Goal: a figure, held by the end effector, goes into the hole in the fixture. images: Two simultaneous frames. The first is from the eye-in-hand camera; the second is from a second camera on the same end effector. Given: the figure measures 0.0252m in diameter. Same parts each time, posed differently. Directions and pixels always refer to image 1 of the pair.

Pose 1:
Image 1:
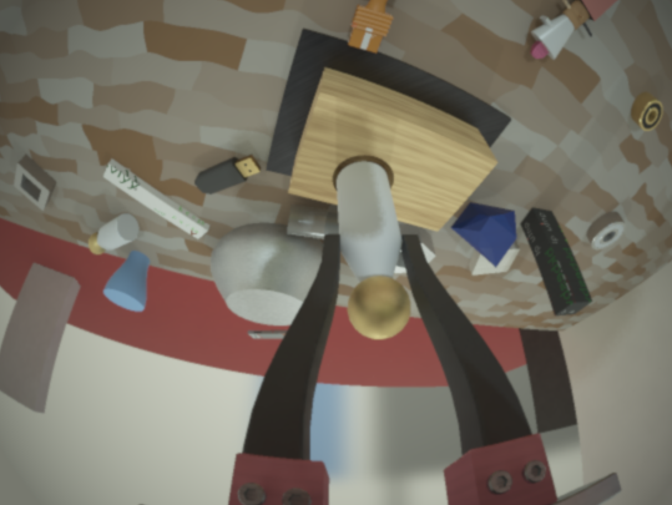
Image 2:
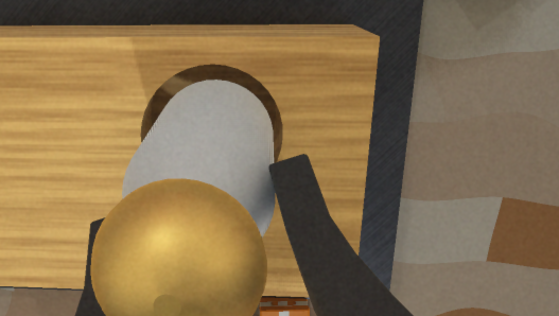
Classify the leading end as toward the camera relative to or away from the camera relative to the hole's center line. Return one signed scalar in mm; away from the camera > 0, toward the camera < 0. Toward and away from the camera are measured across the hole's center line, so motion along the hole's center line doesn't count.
-0.3

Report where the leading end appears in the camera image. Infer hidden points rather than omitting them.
(362, 181)

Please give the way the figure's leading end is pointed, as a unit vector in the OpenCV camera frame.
[-0.06, -0.80, 0.60]

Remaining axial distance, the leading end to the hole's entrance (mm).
1.3 mm

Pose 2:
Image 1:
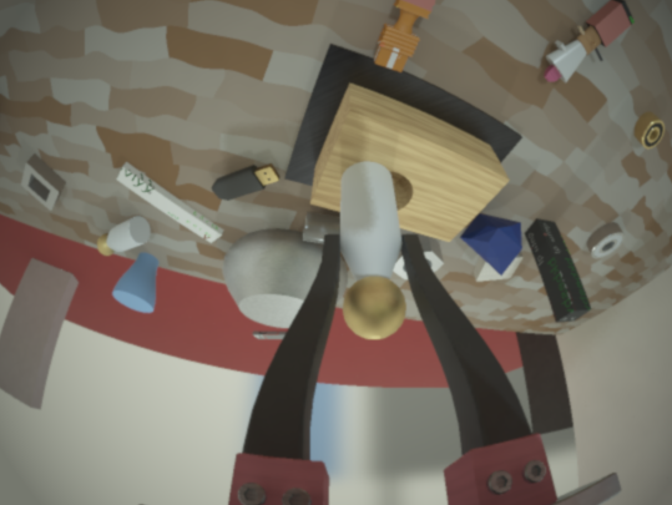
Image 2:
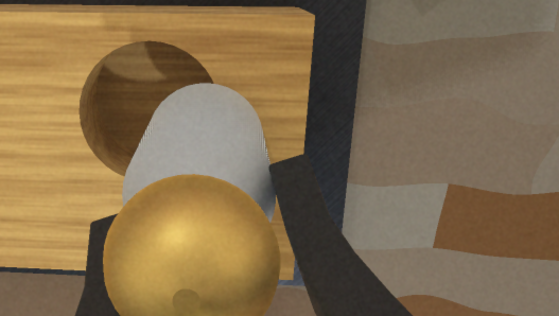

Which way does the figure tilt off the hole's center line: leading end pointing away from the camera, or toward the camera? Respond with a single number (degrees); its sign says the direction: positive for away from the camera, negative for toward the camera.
0

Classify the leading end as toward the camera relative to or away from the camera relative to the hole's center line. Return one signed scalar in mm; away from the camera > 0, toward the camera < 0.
-10.7

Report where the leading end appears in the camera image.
(366, 181)

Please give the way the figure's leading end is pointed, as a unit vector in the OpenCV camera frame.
[0.00, -0.80, 0.60]

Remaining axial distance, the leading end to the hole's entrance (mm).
1.1 mm

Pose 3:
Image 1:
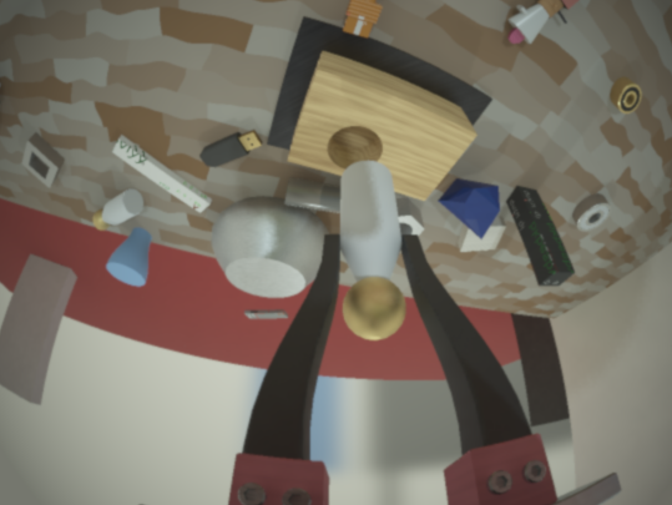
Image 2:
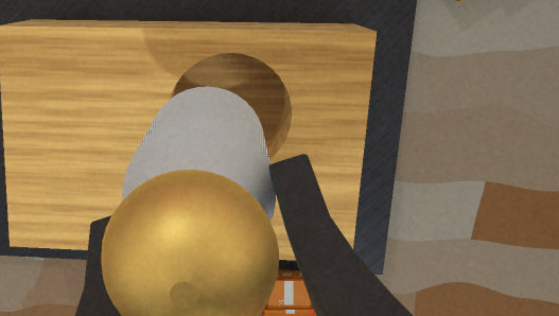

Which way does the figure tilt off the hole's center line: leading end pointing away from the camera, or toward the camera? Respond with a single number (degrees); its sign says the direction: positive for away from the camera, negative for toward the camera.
0

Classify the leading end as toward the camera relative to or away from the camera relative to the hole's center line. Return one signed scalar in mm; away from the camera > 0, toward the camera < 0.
0.5

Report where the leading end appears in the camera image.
(366, 179)

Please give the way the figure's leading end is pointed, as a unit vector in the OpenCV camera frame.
[0.00, -0.81, 0.58]

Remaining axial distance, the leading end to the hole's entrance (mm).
25.8 mm
